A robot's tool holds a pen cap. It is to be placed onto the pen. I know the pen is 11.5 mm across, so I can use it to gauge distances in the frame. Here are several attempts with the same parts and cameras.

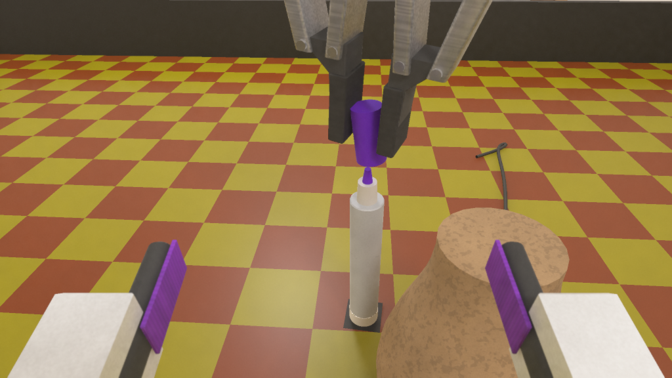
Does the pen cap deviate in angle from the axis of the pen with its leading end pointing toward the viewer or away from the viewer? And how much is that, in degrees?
toward, 2°

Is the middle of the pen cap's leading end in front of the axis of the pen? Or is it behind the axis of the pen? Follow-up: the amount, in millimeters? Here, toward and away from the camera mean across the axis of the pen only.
in front, 4.2 mm

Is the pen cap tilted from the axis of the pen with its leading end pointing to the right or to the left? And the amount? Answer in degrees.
right, 7°

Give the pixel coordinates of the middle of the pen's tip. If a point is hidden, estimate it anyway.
(367, 168)

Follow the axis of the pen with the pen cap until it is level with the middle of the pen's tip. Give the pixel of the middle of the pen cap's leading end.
(371, 173)

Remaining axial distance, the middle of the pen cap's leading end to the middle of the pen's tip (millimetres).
8.8 mm

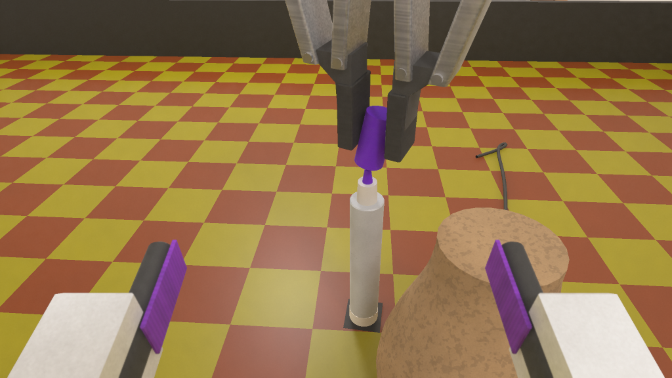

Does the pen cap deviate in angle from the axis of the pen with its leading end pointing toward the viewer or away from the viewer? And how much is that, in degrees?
toward, 2°

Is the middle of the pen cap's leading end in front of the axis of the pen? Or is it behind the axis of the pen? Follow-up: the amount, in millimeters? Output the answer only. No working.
behind, 0.6 mm

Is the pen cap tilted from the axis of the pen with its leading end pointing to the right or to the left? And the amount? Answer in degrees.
left, 11°

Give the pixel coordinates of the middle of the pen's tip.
(367, 168)

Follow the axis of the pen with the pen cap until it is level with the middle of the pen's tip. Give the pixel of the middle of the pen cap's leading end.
(368, 168)

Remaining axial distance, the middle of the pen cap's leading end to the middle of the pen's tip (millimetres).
3.6 mm

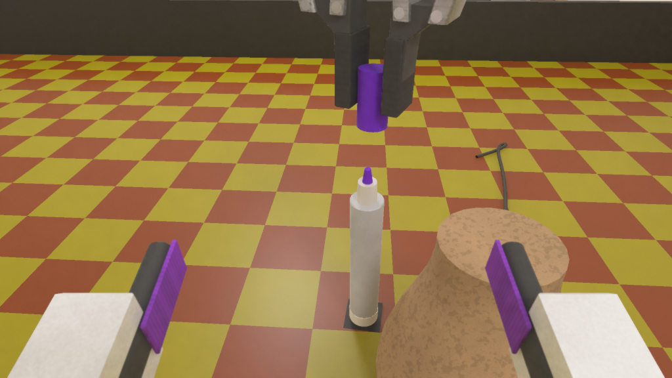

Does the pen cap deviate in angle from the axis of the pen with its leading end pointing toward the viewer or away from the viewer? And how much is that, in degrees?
toward, 5°

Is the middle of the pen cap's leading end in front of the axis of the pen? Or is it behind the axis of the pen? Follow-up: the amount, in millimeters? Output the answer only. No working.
behind, 2.8 mm

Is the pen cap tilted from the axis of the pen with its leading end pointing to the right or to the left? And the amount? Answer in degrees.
left, 1°

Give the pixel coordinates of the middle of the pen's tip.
(367, 168)

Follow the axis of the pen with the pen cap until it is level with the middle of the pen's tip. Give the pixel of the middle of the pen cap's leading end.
(370, 166)

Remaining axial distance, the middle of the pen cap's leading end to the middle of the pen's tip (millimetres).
23.9 mm

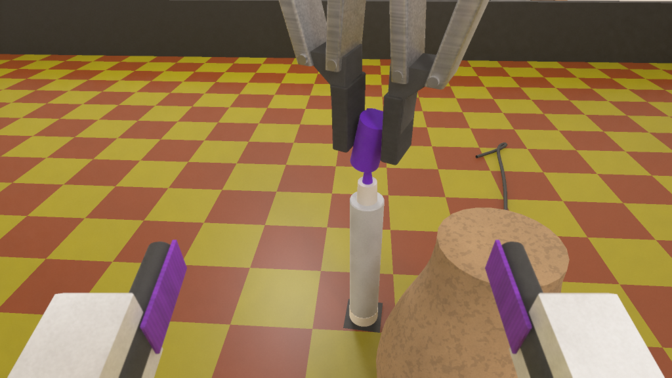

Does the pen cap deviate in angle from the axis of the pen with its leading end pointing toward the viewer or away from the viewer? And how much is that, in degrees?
away, 10°

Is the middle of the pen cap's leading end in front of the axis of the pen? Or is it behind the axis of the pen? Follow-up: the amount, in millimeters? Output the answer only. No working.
behind, 1.1 mm

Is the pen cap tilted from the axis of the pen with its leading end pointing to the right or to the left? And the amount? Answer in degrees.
left, 10°

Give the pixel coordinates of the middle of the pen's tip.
(367, 168)

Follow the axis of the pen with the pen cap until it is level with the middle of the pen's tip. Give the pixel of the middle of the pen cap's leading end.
(364, 167)

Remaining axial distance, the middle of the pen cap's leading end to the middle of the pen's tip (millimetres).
3.2 mm

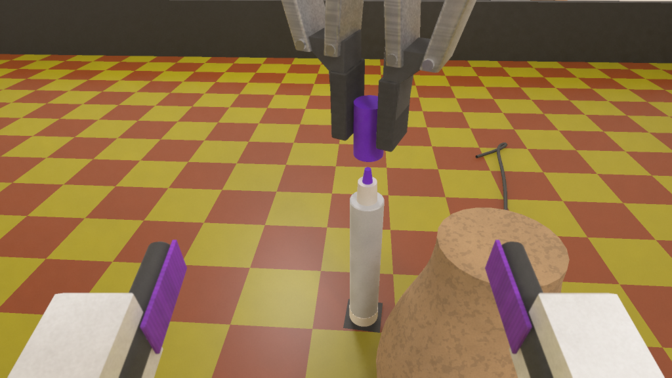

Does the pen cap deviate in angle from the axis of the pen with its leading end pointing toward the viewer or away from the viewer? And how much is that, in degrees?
0°

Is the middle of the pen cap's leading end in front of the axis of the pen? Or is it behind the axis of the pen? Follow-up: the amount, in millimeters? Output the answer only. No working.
0.0 mm

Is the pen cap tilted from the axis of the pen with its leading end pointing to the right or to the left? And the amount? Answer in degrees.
0°

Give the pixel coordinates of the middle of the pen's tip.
(367, 168)

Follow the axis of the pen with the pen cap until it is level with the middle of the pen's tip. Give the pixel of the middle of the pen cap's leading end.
(367, 168)

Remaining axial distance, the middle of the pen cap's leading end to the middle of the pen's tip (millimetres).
9.2 mm

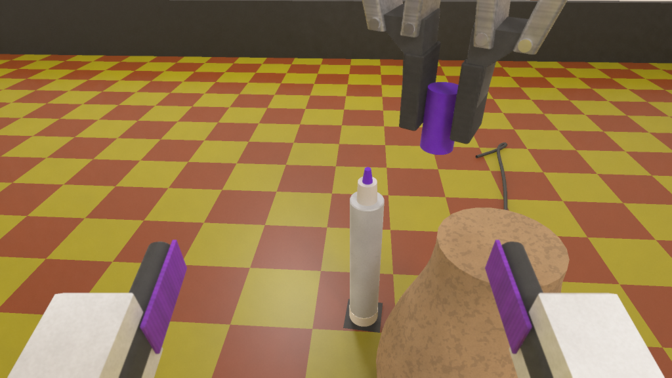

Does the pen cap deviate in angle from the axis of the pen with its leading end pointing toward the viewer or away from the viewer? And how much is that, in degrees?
toward, 4°

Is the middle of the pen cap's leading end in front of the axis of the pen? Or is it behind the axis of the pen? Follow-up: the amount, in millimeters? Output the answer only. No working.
in front, 8.5 mm

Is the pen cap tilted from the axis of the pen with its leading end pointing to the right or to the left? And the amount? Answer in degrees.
left, 1°

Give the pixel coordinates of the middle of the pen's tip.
(367, 168)

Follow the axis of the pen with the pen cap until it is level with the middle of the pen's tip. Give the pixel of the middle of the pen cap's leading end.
(431, 183)

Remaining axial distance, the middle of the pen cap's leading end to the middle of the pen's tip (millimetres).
21.1 mm

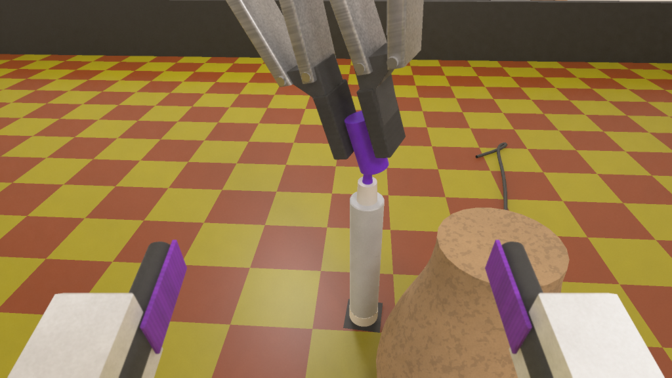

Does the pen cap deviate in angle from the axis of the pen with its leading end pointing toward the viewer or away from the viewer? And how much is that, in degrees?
toward, 6°

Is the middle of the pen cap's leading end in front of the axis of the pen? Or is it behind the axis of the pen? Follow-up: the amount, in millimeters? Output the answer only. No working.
in front, 2.1 mm

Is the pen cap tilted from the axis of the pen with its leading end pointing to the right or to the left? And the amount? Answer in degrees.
right, 17°

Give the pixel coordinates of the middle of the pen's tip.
(367, 168)

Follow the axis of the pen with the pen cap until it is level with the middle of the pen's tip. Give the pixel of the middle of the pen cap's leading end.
(374, 171)

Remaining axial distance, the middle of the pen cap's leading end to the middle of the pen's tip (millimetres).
2.4 mm

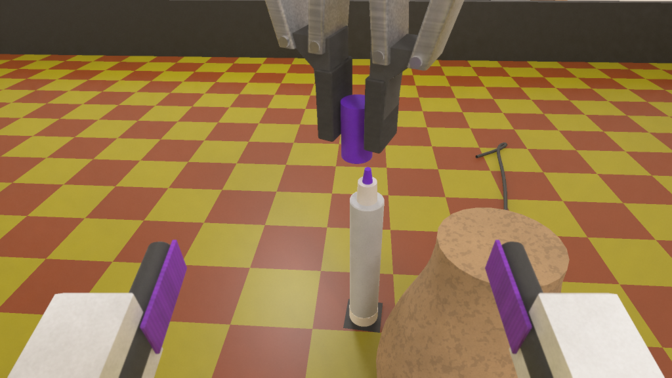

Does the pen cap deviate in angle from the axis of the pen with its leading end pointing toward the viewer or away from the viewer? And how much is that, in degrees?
0°

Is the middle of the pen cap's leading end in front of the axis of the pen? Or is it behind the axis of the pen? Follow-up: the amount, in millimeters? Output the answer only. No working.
in front, 7.9 mm

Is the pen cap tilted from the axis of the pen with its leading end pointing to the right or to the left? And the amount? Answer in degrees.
0°

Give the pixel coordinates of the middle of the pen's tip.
(367, 168)

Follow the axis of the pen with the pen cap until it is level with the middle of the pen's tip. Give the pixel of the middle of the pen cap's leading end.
(356, 177)

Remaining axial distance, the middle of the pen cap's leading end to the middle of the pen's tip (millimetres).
13.2 mm
